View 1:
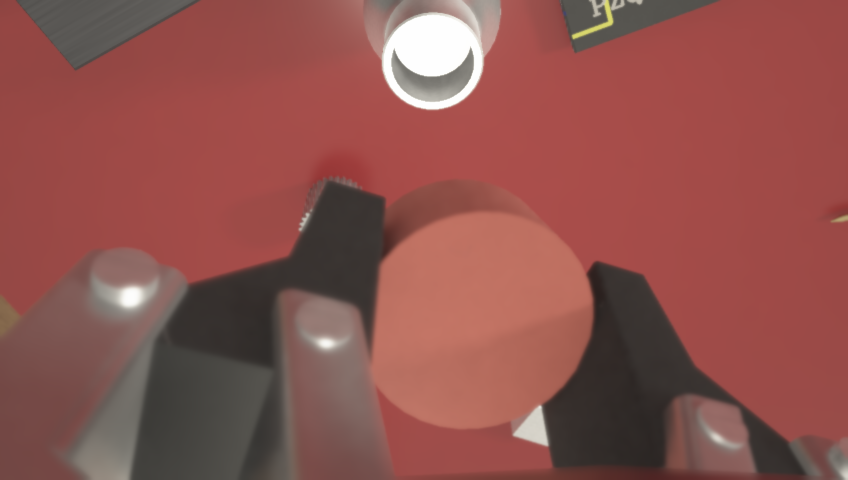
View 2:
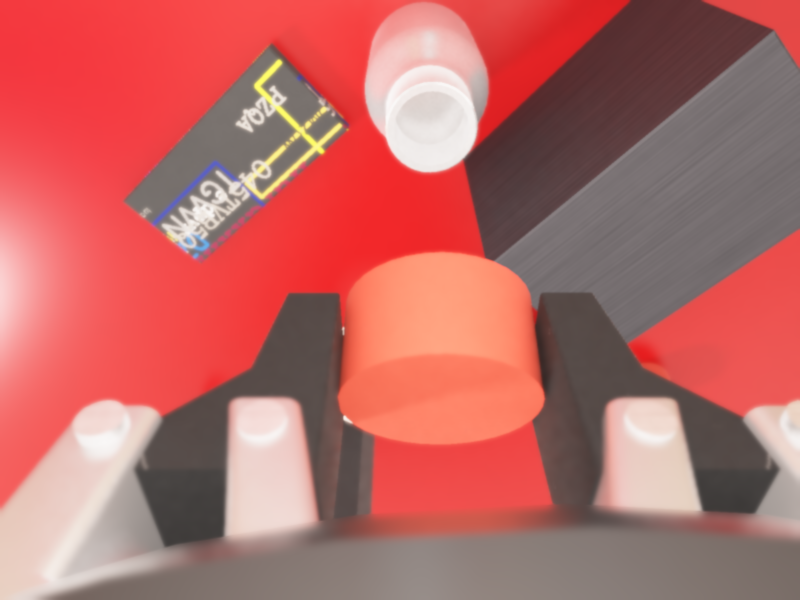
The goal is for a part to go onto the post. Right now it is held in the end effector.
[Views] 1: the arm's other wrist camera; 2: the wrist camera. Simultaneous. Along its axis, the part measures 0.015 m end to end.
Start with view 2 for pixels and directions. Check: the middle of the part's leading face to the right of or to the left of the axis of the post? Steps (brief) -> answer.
Leading end at (437, 309), post at (431, 129)
Gap along the axis ≈ 71.6 mm
Pushed straight on, it lands at (422, 135)
Its miss has a component of 9.6 px to the left
Scale that way ≈ 4.19 px/mm
Offset = 9.6 / 4.19 = 2.3 mm
Answer: left
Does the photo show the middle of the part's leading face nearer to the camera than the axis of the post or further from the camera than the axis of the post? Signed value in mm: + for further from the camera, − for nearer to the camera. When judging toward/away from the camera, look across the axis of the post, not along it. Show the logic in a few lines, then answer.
View 2: leading end at (437, 309), post at (431, 129)
View 1: leading end at (455, 276), post at (432, 63)
Let g be the gap along the axis, d the offset away from view 2's camera, and s the offset to the right in view 2
s ≈ -2.3 mm
In view 2 it looks 24.6 mm out along the axis: 0.33 g + 0.94 d + 0.02 s = 24.6
In view 1 it looks 26.9 mm out along the axis: 0.38 g - 0.9 d - 0.22 s = 26.9
Solving: g = 71.8 mm, d = 1.0 mm
Answer: 1.0
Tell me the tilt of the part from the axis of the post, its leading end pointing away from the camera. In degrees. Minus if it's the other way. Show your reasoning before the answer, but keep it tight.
Leading end at (437, 309)
10 mm back along its center line: (439, 371)
If it were straight, that would be at (441, 355)
The difference has a component of 19.2 px further from the camera
At about 5.79 px/mm, that's 19.2 / 5.79 = 3.3 mm
Its back end leans asin(3.3 / 10) = 19° that way, so its leading end points nearer to the camera
Answer: -19
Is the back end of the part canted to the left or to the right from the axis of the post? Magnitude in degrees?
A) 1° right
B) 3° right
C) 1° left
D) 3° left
D
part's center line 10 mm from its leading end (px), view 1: (469, 308)
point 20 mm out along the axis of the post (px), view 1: (433, 105)
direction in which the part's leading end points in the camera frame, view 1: [-0.12, -0.31, 0.94]
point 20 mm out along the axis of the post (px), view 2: (435, 161)
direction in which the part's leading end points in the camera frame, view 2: [0.02, -0.82, 0.58]
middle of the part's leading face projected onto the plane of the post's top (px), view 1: (444, 61)
